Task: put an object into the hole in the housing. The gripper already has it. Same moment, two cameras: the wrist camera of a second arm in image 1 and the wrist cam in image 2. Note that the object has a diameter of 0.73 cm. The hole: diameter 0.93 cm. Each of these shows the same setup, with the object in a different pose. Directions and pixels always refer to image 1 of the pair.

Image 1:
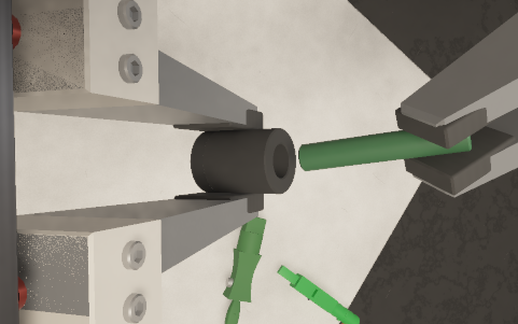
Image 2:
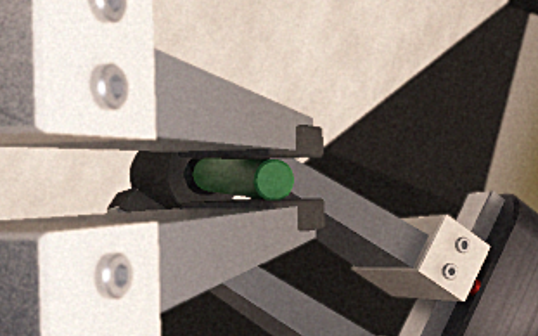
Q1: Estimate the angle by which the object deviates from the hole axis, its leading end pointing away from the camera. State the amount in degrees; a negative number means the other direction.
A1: -6
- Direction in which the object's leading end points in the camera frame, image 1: [-0.93, 0.12, 0.35]

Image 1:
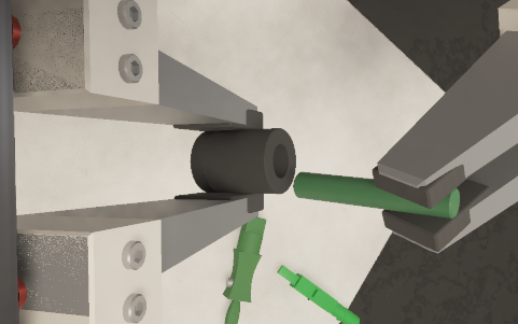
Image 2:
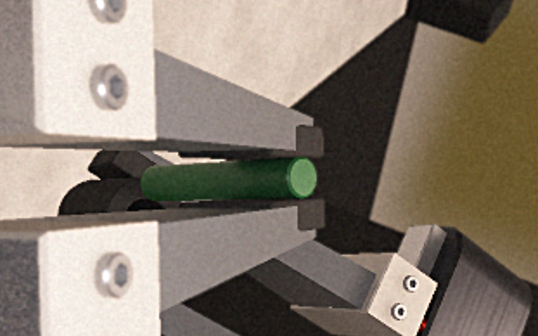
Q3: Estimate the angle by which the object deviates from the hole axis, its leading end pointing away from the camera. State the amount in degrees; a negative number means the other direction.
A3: 6
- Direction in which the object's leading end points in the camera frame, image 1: [-0.84, -0.09, 0.53]
